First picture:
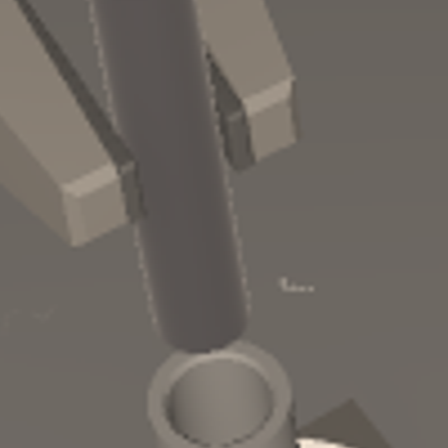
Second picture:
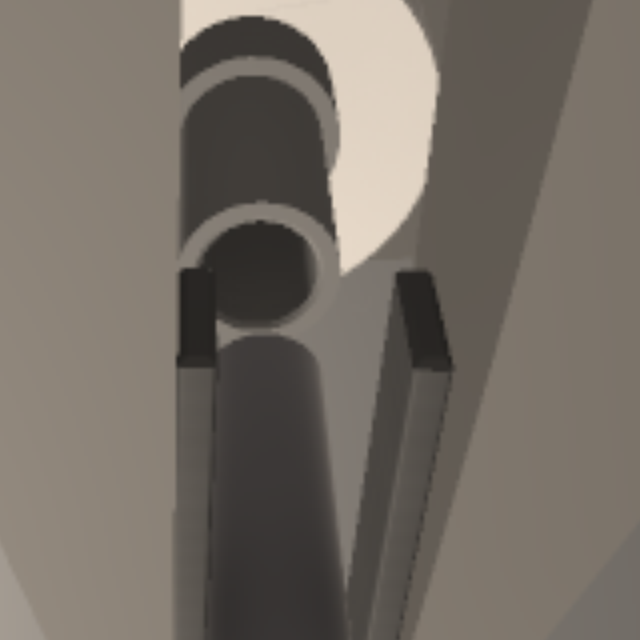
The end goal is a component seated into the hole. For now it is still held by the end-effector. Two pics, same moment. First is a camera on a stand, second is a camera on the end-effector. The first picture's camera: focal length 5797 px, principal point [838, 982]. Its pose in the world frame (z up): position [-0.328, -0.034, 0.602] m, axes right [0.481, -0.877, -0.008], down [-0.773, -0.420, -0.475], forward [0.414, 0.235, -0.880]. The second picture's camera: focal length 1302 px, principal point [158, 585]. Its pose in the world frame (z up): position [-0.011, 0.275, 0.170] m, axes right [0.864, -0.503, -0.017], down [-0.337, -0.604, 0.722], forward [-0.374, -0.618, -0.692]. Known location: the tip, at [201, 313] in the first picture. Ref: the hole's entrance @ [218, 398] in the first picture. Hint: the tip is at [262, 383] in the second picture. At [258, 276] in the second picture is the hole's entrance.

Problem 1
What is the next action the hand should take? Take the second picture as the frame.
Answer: It's lined up and straight, so push it straight in.
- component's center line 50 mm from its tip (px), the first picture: [148, 32]
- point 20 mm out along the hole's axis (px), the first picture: [200, 295]
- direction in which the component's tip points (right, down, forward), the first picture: [0.01, 0.47, 0.88]
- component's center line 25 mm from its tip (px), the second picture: [273, 583]
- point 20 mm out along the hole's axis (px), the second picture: [266, 403]
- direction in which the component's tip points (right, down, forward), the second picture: [0.02, -0.72, 0.69]
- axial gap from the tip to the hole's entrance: 17.0 mm
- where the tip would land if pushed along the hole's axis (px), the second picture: [255, 277]
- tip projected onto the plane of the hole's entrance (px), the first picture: [217, 400]
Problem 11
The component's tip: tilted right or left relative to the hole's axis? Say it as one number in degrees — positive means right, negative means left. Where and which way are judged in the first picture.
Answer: 0
